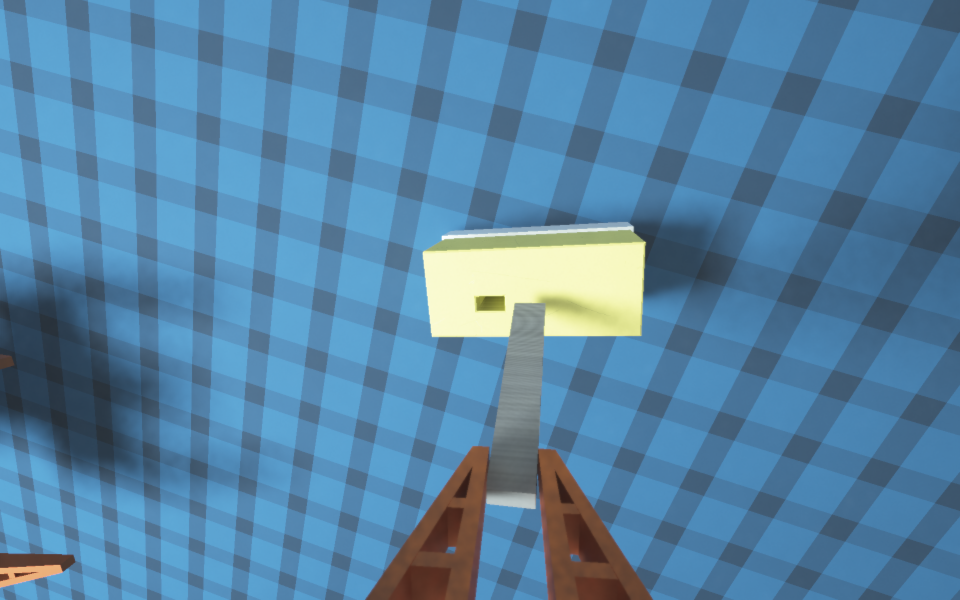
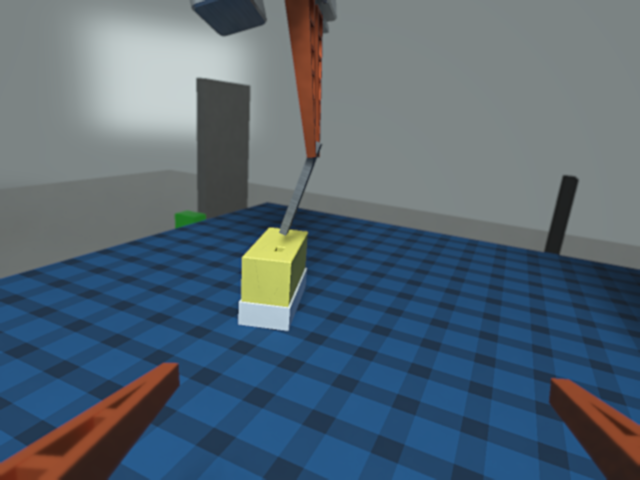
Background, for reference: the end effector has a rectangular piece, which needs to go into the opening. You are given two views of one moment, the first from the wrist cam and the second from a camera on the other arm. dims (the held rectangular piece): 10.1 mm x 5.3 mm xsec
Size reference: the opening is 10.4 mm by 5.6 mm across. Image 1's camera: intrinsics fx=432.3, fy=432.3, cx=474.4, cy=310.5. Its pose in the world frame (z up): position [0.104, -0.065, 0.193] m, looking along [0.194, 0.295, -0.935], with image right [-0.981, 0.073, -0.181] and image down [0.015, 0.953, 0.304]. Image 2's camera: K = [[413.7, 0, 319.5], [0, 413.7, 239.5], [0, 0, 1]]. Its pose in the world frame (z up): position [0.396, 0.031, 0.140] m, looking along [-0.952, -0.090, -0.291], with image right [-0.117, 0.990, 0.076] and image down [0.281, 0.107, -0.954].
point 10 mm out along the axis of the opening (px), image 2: x=280, y=235
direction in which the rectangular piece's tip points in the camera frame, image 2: [-0.36, 0.88, 0.31]
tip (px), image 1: x=529, y=309

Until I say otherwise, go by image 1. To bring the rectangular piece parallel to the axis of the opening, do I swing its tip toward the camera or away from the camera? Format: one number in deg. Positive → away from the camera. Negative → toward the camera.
+16
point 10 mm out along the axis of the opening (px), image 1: x=485, y=312
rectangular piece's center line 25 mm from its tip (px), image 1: x=524, y=359
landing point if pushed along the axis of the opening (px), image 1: x=531, y=302
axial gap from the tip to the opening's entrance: 0.8 cm
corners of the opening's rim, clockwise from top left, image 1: x=475, y=296, x=504, y=296, x=505, y=311, x=476, y=311

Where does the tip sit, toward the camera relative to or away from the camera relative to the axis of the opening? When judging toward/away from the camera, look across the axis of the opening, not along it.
toward

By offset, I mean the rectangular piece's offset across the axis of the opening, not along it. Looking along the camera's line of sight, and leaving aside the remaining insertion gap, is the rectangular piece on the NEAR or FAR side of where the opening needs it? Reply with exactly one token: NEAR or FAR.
NEAR
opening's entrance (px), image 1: x=490, y=303
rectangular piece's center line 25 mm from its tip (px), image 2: x=295, y=201

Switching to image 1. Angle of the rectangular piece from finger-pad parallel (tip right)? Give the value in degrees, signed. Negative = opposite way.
+4

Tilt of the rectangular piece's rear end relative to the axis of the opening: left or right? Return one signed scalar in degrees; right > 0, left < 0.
+6

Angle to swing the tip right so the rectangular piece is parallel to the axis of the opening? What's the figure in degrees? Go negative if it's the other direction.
+6
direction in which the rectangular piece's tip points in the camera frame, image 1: [0.16, -0.57, 0.81]

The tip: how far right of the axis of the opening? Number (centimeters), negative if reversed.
+1.3
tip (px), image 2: x=283, y=232

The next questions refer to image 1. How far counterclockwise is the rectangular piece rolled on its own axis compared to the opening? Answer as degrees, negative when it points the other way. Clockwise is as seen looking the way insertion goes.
-3

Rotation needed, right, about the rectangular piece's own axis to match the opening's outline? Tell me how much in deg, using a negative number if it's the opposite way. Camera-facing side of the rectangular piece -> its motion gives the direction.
-3
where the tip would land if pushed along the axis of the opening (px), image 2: x=283, y=243
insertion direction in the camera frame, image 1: [0.18, -0.30, 0.94]
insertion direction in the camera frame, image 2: [-0.08, 0.95, 0.29]
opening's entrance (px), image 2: x=279, y=249
